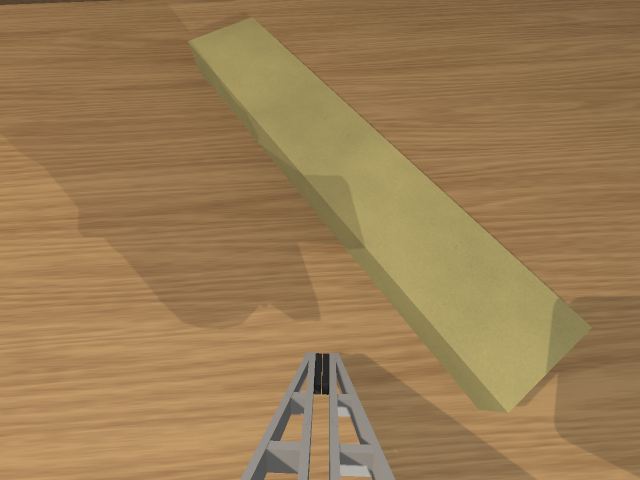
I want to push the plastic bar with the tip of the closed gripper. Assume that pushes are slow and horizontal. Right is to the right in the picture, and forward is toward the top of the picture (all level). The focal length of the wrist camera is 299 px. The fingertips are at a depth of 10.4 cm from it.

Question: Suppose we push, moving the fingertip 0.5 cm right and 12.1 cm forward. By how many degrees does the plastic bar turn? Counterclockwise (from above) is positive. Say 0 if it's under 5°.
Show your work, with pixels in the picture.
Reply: The push goes from (322, 357) to (331, 114).
In the picture, it goes mostly up.
The center of mass is at (334, 159).
The push's line passes through the center of mass.
Pushing up, through the center of mass, slides it with almost no turn.
Answer: 0

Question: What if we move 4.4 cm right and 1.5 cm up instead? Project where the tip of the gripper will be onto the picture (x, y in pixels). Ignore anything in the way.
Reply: (466, 352)

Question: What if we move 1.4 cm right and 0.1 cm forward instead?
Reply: (362, 356)

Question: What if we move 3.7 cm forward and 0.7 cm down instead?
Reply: (322, 267)

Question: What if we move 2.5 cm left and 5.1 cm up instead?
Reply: (195, 332)
